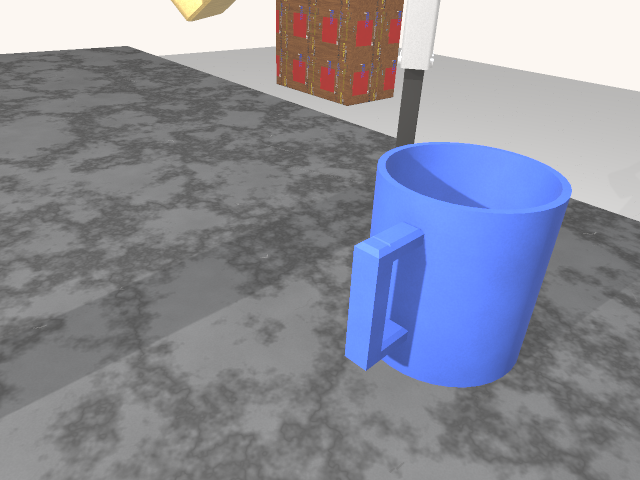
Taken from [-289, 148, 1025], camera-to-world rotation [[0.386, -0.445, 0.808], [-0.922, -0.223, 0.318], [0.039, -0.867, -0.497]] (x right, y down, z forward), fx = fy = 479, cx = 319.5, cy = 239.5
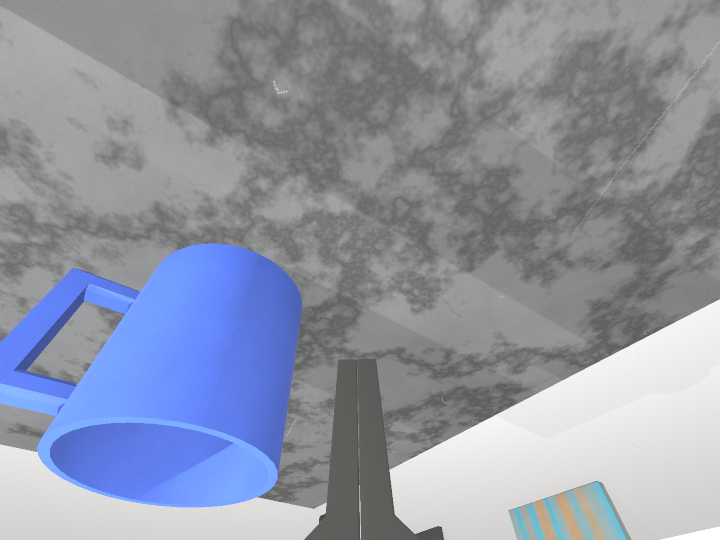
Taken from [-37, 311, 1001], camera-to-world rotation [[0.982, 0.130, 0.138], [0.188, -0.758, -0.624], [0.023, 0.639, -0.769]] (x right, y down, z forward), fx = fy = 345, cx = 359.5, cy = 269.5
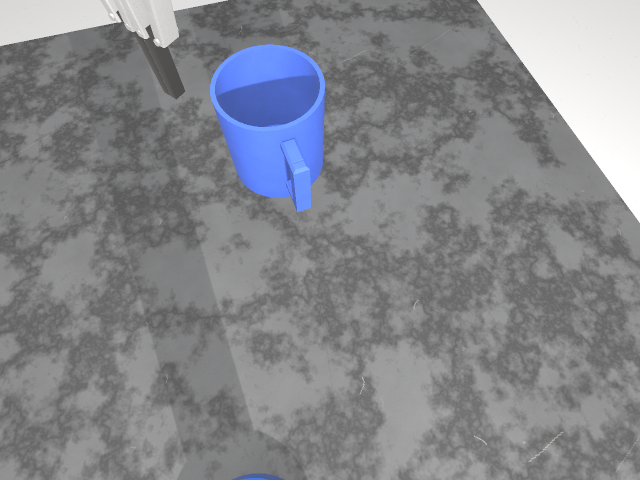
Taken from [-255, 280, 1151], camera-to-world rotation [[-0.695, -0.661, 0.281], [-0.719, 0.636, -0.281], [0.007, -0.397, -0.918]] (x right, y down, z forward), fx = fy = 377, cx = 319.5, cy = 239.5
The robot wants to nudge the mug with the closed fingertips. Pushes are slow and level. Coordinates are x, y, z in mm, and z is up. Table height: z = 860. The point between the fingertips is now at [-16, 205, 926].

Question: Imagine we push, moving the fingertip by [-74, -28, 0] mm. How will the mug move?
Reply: It slides, and turns counterclockwise by about 20° (seen from above).

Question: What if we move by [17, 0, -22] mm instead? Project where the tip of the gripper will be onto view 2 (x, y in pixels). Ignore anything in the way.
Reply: [396, 327]

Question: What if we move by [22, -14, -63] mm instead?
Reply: [389, 287]

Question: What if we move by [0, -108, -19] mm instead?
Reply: [324, 444]
